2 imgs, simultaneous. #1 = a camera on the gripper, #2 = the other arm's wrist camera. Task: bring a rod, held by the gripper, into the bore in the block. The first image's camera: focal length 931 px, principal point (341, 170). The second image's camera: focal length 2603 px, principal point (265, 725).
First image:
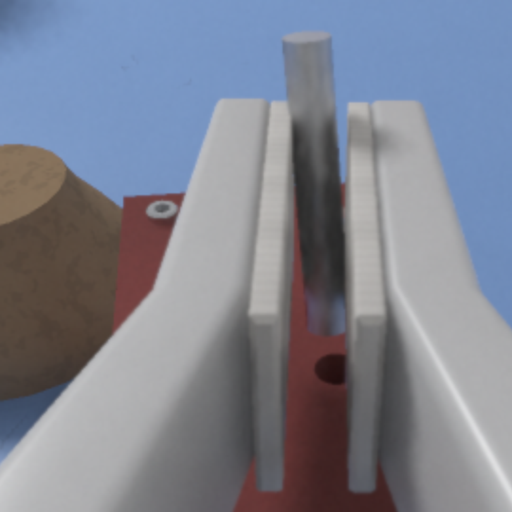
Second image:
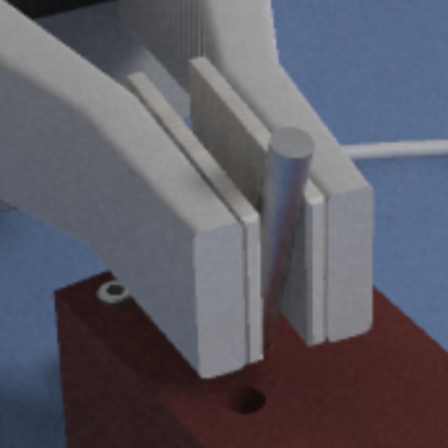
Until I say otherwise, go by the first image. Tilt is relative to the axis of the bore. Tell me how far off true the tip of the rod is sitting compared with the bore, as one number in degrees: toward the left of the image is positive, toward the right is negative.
-5°
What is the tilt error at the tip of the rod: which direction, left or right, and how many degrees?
Right, 5°
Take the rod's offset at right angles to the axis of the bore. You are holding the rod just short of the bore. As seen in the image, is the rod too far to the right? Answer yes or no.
No
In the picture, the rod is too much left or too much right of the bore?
Too much left
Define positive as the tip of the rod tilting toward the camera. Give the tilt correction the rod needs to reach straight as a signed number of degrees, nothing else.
-11
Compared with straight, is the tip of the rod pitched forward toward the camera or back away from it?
The tip is pitched forward toward the camera.
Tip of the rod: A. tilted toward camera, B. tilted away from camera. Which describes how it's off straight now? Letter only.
A
